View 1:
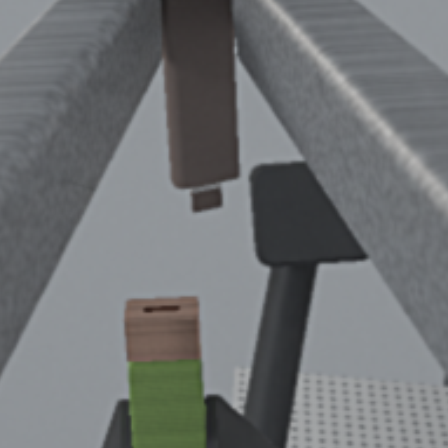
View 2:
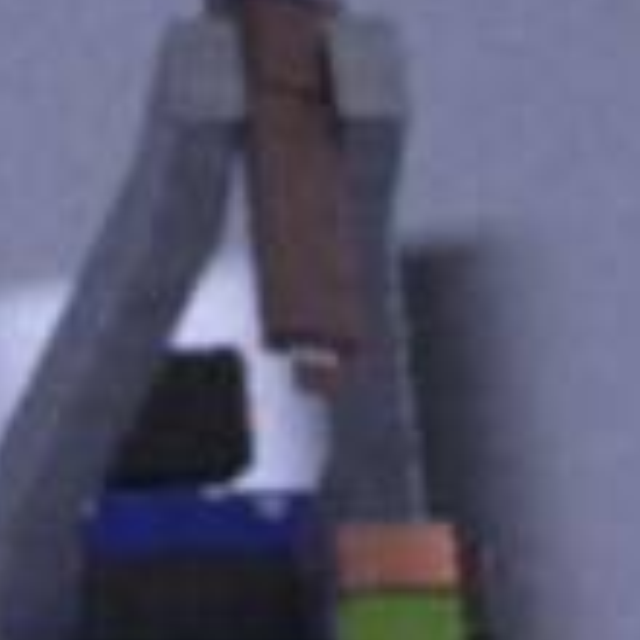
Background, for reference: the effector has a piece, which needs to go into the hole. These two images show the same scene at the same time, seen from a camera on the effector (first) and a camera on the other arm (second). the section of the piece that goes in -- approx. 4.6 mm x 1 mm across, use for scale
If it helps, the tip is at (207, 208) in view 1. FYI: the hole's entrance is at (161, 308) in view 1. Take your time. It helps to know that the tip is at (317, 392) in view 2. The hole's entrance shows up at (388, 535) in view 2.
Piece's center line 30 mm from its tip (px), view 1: (196, 16)
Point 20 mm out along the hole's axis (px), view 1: (152, 176)
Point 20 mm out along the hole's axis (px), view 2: (369, 346)
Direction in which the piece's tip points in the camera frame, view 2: [0.03, 0.89, -0.45]
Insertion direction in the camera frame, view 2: [0.03, 0.94, -0.33]
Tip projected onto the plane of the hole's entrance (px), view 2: (327, 510)
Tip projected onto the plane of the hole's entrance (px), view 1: (211, 283)
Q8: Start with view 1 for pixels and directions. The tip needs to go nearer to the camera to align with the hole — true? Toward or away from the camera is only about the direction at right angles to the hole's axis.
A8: Yes
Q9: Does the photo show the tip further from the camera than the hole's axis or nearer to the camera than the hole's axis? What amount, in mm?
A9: Further, 7 mm
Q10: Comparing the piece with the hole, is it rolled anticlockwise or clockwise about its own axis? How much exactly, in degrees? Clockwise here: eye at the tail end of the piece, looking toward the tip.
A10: Can't tell exactly from this view: somewhere between 0 degrees and 34 degrees anticlockwise. A closer look or another angle would help.
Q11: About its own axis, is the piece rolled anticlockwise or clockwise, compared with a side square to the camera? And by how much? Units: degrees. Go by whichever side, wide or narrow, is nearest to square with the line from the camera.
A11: Can't tell exactly from this view: somewhere between 2 degrees clockwise and 32 degrees anticlockwise. I'd look again from closer, or from another side.
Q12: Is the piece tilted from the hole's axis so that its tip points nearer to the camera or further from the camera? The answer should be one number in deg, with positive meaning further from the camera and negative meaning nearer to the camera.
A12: 8
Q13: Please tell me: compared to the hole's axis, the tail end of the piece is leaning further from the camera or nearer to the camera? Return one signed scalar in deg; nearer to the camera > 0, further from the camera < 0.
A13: 8
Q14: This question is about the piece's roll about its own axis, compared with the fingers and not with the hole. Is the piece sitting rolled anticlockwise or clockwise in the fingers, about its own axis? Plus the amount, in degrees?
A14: Hard to tell from this view: somewhere between 7 degrees clockwise and 28 degrees anticlockwise. I'd look again from closer, or from another side.
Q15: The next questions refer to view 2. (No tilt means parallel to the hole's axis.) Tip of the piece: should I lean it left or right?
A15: Left.
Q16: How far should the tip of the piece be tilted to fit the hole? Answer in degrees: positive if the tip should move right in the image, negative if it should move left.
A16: -2°
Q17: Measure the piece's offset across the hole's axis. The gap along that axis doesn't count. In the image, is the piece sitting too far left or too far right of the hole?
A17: Left
